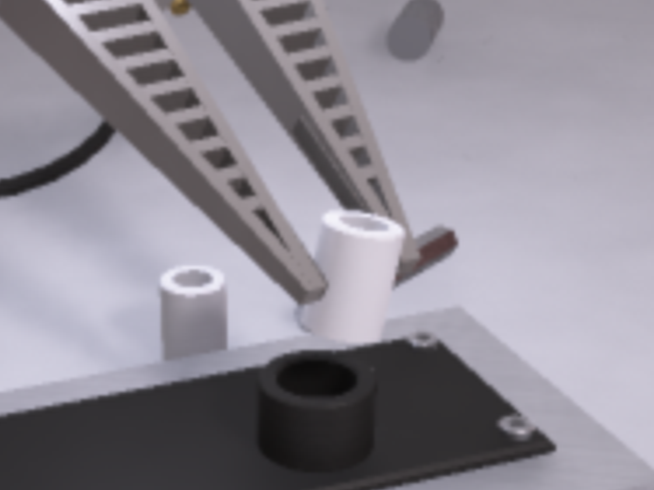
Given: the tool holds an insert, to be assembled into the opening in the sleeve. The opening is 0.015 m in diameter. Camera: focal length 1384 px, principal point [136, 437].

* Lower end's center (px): [341, 327]
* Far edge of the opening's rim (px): [317, 357]
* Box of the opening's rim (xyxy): [276, 357, 357, 396]
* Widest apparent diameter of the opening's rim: 81 px
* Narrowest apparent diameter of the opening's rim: 39 px
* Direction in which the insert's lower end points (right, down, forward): [-0.14, 0.89, 0.42]
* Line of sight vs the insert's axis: 71°
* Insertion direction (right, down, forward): [0.04, 0.85, 0.52]
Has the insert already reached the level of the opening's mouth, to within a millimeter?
No
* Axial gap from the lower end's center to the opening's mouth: 10.3 mm
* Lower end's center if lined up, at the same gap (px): [318, 327]
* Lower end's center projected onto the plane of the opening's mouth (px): [339, 376]
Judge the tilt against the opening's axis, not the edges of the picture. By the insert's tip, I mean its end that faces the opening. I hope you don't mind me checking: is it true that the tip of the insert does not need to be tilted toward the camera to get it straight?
Yes
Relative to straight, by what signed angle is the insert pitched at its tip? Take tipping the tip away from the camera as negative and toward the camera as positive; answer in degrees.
+7°
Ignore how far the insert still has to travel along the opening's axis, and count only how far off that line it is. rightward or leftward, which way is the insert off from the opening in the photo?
rightward
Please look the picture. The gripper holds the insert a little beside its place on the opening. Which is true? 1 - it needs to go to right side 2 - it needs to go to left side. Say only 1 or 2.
2
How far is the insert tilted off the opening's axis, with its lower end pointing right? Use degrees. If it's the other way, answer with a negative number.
-10
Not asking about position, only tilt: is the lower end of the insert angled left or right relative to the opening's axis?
Left
